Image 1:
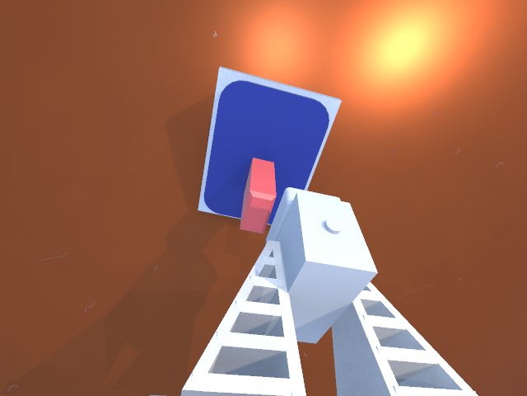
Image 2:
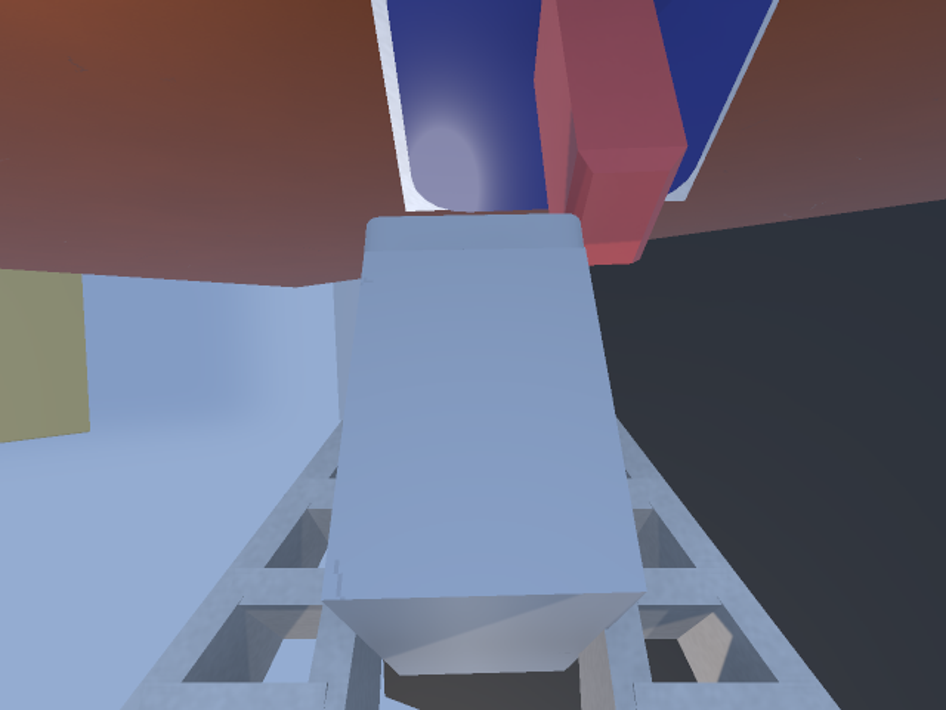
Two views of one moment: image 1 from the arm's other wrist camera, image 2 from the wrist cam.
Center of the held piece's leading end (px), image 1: (300, 221)
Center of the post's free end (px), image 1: (257, 215)
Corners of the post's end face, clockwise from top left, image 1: (252, 196), (271, 200), (261, 232), (243, 229)
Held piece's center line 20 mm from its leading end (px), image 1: (305, 258)
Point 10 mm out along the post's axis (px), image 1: (256, 229)
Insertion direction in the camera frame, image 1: [0.00, -0.53, 0.85]
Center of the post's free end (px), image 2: (614, 223)
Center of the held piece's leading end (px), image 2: (474, 306)
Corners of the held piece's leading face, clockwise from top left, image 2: (364, 214), (582, 211), (551, 371), (398, 374)
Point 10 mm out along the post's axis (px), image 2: (626, 293)
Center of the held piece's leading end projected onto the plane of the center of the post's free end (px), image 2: (472, 259)
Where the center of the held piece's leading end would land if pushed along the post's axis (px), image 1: (298, 211)

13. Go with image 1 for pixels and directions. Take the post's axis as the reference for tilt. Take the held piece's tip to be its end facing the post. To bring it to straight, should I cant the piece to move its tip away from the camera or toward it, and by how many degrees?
Tip away from the camera, 8°

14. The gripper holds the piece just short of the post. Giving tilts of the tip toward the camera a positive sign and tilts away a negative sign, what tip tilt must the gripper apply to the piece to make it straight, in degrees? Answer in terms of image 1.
-8°

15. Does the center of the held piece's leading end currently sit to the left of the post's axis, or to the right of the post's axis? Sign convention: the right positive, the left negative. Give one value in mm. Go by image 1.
19

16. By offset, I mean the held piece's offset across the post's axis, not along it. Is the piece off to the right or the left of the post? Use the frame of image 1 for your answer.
It's off to the right.

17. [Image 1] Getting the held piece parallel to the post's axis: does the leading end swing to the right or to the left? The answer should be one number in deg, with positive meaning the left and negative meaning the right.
1

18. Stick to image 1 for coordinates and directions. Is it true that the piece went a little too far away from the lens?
No

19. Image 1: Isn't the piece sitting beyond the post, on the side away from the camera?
No

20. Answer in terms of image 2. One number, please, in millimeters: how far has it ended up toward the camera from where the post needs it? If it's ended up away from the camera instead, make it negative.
-4 mm

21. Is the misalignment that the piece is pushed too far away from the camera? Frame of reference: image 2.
Yes

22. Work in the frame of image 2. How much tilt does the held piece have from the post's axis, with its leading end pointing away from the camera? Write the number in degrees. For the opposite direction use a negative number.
8

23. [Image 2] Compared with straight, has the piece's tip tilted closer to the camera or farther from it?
Farther from the camera.
